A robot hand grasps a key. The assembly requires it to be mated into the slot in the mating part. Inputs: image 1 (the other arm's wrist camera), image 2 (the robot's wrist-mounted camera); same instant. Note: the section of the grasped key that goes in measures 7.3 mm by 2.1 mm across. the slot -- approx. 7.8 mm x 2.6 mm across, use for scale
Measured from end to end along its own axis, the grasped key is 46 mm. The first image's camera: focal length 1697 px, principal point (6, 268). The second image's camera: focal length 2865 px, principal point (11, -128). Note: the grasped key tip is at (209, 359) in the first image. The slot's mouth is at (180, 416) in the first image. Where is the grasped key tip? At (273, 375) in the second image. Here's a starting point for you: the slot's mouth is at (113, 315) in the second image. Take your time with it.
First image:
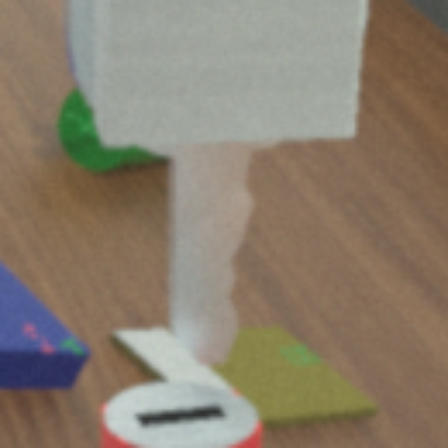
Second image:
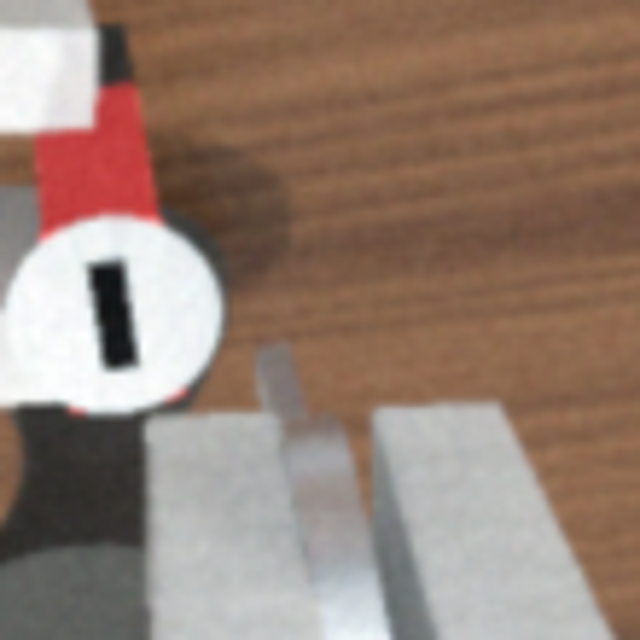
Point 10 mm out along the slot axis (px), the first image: (182, 311)
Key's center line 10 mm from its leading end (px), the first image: (211, 259)
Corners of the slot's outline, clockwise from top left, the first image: (133, 414), (219, 405), (227, 418), (141, 427)
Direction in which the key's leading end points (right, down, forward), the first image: [0.03, 0.92, 0.38]
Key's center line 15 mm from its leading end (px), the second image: (303, 498)
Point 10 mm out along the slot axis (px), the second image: (123, 393)
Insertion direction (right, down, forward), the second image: [-0.02, -0.31, 0.95]
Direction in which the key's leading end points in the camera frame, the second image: [-0.03, -0.30, 0.95]
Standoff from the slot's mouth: 0.5 mm
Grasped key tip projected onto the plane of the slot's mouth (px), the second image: (272, 371)
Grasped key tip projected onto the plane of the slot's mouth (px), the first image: (209, 364)
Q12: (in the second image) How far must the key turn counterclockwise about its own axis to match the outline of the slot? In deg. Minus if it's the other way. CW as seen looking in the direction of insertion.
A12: 0.8
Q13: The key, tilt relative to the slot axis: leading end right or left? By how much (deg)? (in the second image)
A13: 0.2° left
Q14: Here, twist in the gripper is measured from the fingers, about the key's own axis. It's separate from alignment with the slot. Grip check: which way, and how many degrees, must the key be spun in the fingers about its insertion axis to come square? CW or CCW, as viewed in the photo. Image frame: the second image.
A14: CW 6.2°
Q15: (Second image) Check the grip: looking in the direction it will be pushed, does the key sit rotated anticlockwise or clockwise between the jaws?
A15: It sits rotated anticlockwise between the jaws.
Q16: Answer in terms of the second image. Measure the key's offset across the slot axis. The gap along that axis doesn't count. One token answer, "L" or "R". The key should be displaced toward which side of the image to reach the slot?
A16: L
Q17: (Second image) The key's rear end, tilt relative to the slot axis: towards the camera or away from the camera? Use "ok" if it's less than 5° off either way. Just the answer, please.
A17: ok
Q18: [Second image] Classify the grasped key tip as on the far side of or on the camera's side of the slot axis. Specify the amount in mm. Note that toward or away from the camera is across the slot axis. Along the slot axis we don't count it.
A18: 5.7 mm to the far side
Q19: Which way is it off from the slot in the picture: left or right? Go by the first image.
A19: Right
